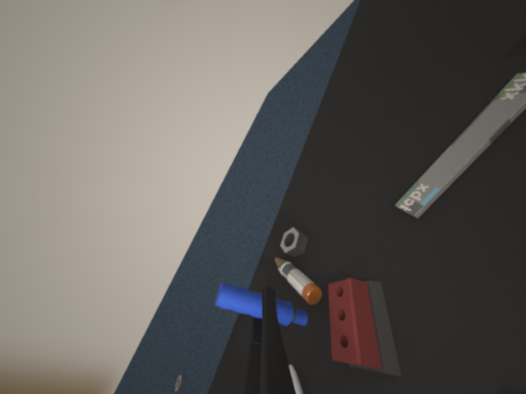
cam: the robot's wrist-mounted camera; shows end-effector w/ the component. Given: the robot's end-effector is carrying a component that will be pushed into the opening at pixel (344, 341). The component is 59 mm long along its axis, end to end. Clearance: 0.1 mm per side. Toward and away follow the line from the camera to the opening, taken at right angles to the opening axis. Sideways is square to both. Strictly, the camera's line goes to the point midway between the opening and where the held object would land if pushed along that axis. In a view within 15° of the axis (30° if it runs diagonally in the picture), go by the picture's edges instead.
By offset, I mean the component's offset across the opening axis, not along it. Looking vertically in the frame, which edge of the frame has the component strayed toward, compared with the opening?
The top edge

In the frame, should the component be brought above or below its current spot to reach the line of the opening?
Below

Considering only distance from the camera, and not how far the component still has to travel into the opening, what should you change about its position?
Move it farther from the camera

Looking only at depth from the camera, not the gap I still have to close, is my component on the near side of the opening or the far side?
It's on the near side.

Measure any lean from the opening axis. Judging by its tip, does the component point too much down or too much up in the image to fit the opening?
down

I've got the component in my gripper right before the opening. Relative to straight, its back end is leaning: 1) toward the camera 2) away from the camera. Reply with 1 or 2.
2
